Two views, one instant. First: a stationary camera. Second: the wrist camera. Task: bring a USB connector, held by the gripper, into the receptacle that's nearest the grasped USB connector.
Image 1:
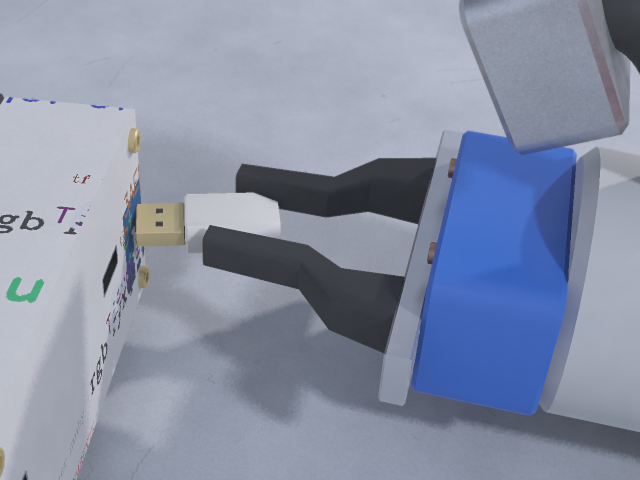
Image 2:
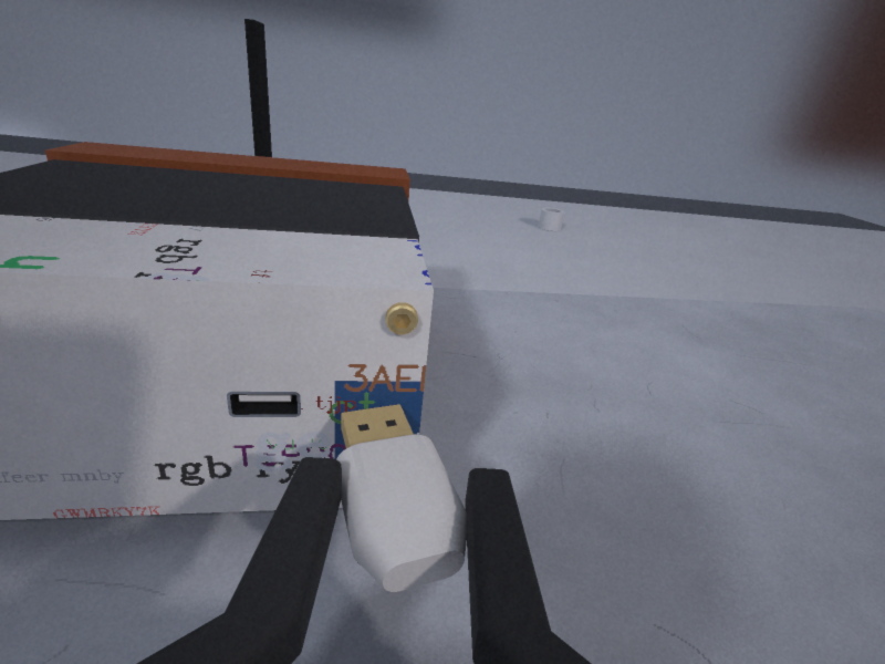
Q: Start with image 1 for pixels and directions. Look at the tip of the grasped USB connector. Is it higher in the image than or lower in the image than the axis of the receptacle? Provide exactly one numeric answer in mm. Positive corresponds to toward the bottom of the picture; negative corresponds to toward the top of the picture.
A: -11.6
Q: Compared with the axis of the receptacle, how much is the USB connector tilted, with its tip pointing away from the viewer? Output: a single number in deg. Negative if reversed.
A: -8.9
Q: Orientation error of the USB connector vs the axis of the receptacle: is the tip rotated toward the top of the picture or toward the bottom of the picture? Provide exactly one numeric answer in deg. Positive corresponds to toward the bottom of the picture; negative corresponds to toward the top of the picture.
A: 7.7
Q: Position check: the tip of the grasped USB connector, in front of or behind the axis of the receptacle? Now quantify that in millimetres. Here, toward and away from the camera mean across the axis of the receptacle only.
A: 17.1 mm behind
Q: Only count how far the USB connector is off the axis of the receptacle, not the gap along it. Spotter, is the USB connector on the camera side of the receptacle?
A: No
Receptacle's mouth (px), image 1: (110, 270)
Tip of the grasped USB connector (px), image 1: (136, 225)
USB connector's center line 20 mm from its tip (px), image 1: (216, 222)
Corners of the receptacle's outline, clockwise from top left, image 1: (116, 246), (117, 261), (104, 295), (102, 279)
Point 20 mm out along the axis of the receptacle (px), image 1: (194, 279)
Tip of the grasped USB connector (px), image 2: (371, 416)
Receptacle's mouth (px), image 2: (264, 404)
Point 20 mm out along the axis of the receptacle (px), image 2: (240, 480)
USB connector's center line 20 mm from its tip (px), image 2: (396, 489)
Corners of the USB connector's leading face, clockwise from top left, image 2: (340, 412), (400, 403), (399, 421), (341, 430)
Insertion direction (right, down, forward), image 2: [-0.14, -0.46, 0.88]
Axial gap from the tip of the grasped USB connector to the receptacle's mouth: 1.3 mm
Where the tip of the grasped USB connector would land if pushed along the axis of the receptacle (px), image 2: (371, 412)
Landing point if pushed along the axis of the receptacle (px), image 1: (131, 224)
